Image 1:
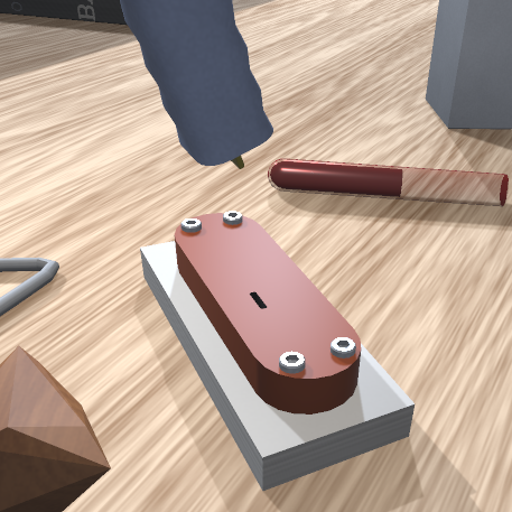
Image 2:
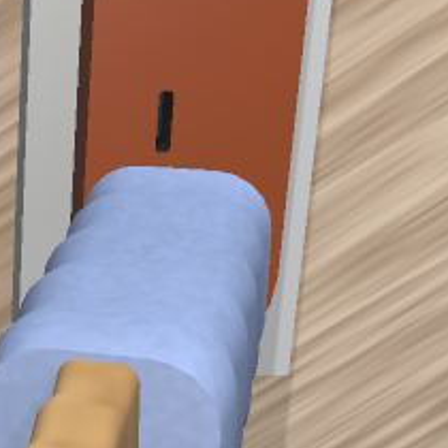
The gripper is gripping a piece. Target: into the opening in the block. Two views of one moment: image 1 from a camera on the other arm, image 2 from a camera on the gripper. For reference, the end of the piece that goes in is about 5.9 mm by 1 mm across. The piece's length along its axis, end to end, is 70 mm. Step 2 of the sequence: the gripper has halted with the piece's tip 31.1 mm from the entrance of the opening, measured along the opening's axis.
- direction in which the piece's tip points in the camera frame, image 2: [0.29, -0.34, 0.90]
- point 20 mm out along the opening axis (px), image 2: (209,179)
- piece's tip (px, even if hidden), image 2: (182,244)
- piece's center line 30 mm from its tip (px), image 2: (116,424)
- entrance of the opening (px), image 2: (164,122)

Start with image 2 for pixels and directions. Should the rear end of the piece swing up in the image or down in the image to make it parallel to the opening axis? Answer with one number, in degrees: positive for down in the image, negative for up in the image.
-1
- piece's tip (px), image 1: (236,162)
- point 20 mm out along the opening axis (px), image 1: (256,212)
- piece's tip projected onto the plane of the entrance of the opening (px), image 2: (119,140)

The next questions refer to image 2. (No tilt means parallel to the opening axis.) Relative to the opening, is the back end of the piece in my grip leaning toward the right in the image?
No

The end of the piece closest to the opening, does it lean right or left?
It leans right.
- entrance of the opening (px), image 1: (258,300)
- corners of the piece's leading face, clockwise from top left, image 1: (227,157), (232,155), (244,167), (240,169)

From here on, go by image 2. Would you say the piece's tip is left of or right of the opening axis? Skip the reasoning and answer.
left

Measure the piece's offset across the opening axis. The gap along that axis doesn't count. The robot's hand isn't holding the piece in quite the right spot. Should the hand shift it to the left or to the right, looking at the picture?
It should shift it to the right.
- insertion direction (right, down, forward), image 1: [-0.06, 0.79, 0.60]
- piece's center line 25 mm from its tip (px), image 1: (179,15)
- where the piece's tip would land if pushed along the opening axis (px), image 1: (241,310)

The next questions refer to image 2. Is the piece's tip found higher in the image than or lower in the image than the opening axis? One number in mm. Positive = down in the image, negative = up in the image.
1.8

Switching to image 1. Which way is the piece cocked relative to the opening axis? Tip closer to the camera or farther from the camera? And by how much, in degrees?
farther, 9°

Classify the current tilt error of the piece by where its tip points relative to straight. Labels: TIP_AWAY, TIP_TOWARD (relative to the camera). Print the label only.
TIP_AWAY

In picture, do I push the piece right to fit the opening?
Yes

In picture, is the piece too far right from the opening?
No
